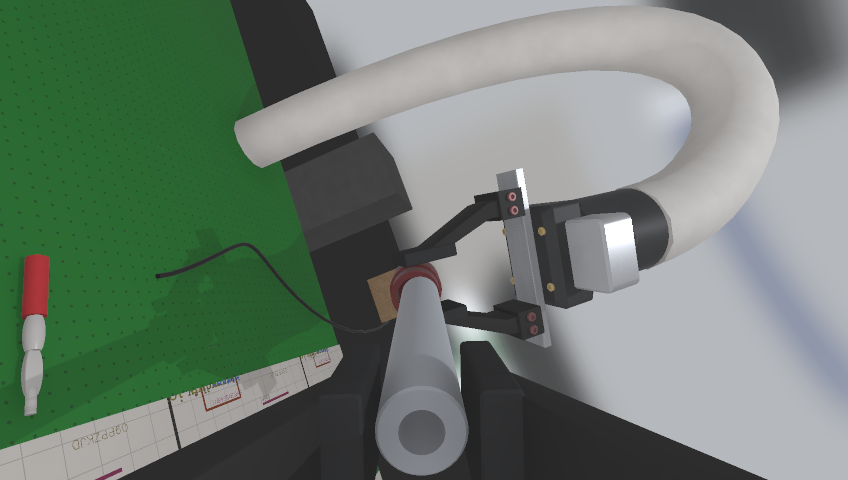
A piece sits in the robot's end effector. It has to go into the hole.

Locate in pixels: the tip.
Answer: [420, 294]

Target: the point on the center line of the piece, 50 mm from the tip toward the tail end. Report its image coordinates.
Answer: [420, 322]

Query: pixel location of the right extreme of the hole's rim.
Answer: [434, 295]

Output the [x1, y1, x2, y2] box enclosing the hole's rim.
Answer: [397, 277, 434, 313]

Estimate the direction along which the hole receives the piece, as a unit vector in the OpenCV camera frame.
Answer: [-0.02, -0.09, 1.00]

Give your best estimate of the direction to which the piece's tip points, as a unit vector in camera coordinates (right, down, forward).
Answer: [-0.01, -0.08, 1.00]

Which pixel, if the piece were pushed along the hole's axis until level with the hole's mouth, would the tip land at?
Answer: [420, 293]

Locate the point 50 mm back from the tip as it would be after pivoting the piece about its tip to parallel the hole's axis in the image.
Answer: [421, 323]

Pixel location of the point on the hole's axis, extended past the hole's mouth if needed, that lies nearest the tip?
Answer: [415, 296]

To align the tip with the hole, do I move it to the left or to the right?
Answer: left

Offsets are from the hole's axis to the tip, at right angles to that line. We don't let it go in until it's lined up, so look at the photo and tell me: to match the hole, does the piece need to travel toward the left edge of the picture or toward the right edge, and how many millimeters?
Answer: Toward the left edge, 2 mm

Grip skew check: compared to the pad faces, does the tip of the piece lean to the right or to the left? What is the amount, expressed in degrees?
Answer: 0°

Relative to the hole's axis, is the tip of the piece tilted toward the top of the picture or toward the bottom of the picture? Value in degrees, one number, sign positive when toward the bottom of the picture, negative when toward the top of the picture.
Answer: 0

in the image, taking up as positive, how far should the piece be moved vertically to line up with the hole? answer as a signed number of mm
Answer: -1 mm

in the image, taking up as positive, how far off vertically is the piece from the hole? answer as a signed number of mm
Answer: +1 mm

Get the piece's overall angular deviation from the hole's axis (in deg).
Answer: 1°
